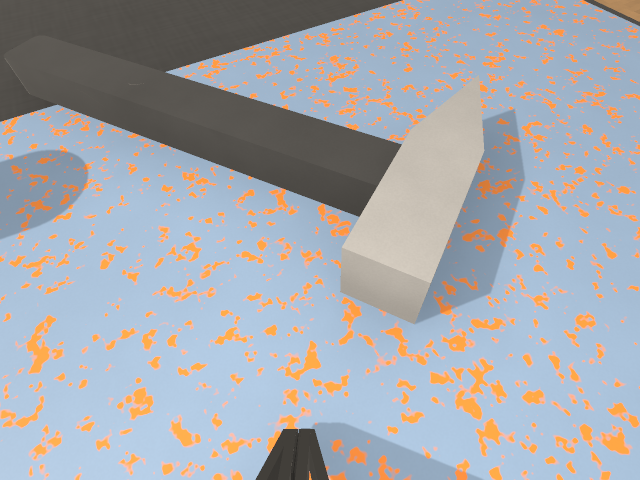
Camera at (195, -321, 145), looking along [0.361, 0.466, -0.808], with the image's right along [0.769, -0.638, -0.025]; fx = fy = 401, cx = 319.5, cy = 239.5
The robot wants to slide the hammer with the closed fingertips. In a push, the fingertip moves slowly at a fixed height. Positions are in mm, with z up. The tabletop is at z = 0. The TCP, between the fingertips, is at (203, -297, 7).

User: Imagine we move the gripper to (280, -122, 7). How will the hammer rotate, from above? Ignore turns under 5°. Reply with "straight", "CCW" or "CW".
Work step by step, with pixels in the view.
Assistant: The push goes from (299, 439) to (219, 94).
In the view, it goes mostly up.
The center of mass is at (390, 185). Projected to the push's height, it's at (388, 198).
The push's line passes left of the center of mass.
Pushing up, left of the center of mass, turns it clockwise.
Answer: CW
